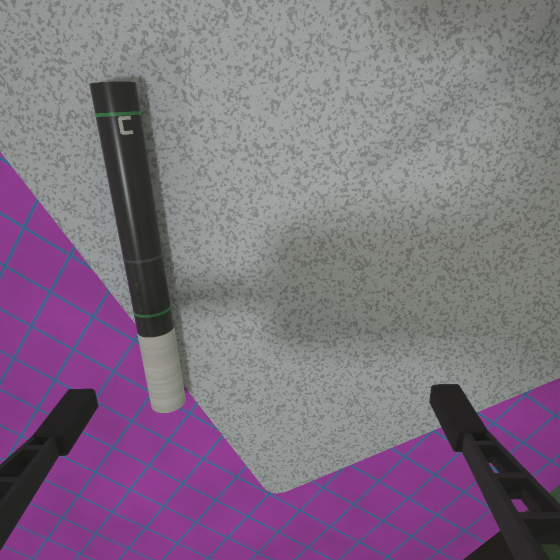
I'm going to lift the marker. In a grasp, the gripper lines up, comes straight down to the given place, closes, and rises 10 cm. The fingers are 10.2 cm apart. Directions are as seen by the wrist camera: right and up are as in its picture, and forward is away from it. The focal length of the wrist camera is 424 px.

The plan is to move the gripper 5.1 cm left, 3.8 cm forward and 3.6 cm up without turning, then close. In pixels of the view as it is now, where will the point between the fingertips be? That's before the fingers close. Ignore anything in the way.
[137, 279]

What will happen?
The fingers miss it, and close on air.

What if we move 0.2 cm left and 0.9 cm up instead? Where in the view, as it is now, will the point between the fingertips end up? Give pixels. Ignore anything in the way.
[256, 366]

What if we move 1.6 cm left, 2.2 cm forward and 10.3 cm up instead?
[220, 93]
